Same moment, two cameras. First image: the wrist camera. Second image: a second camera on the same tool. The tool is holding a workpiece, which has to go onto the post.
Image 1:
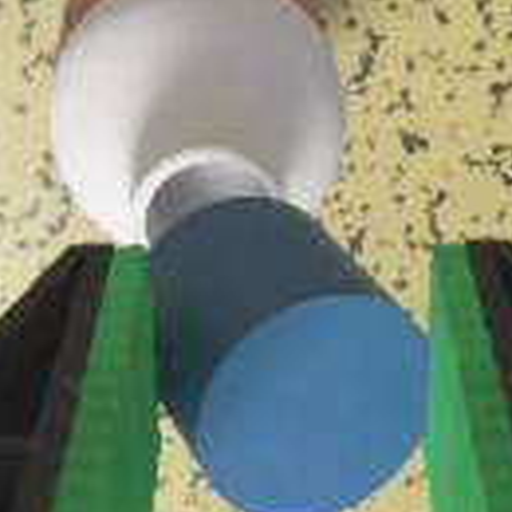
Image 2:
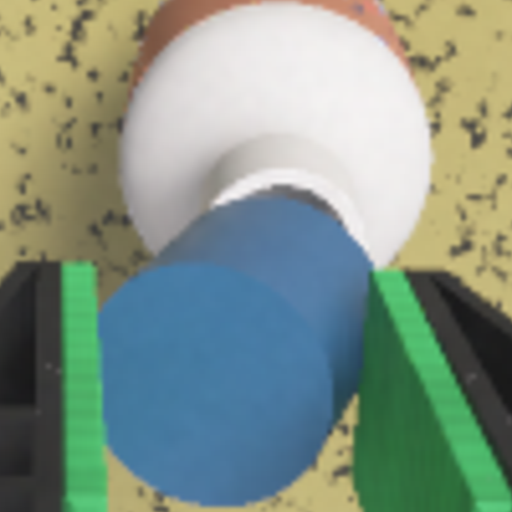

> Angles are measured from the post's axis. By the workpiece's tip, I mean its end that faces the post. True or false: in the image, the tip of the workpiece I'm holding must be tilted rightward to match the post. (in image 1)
True
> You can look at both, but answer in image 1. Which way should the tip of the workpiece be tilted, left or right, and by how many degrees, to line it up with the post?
Right, 17 degrees
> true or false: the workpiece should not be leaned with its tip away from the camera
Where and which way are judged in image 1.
false
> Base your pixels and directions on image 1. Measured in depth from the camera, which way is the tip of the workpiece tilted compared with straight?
Toward the camera
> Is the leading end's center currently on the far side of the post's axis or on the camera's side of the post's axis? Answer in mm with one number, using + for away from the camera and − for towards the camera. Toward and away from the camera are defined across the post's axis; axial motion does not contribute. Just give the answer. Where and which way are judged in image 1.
0
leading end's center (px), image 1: [234, 302]
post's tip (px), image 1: [210, 224]
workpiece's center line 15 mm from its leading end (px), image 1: [309, 398]
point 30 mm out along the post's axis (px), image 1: [230, 408]
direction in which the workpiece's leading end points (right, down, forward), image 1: [-0.37, -0.51, 0.78]
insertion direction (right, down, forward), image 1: [-0.08, -0.54, 0.84]
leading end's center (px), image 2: [270, 308]
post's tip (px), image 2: [281, 249]
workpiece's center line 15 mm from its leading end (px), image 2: [212, 377]
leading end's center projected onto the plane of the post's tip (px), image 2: [267, 246]
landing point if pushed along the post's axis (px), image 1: [224, 227]
